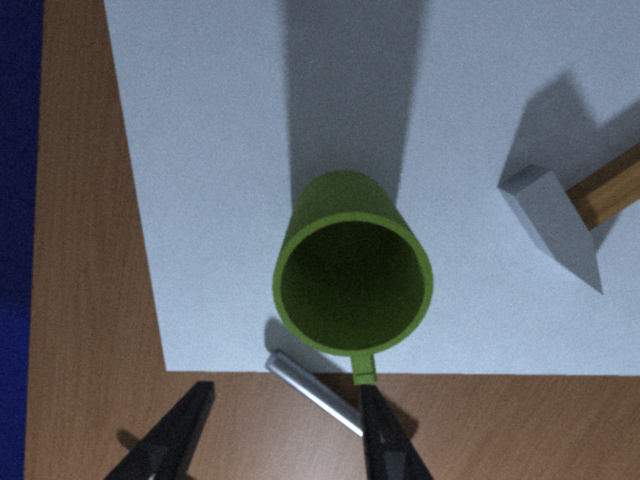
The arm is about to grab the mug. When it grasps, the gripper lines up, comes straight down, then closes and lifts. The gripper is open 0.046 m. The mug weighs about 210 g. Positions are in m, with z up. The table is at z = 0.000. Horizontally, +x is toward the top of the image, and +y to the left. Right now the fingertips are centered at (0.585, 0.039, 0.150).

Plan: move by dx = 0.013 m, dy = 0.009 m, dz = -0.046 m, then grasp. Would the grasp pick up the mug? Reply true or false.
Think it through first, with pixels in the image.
Open fingertips: (220, 287) and (329, 289)
Their height above the table: 0.104 m
Way in: clear.
Between the pads: nothing. They close 0.002 m short of it.
Answer: false
